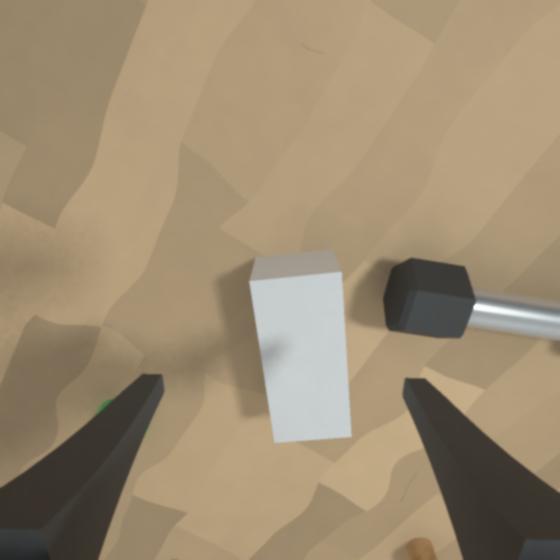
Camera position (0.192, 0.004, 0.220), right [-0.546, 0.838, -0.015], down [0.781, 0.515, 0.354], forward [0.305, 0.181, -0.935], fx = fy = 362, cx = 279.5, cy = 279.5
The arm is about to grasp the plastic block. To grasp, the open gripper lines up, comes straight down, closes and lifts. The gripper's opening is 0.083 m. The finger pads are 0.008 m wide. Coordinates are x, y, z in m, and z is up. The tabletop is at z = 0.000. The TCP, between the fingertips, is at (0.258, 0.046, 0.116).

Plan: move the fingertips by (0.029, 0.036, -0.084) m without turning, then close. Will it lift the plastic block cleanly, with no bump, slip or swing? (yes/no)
yes

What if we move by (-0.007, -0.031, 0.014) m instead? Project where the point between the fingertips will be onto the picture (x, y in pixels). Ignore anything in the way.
(204, 348)

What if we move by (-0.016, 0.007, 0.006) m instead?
(328, 371)
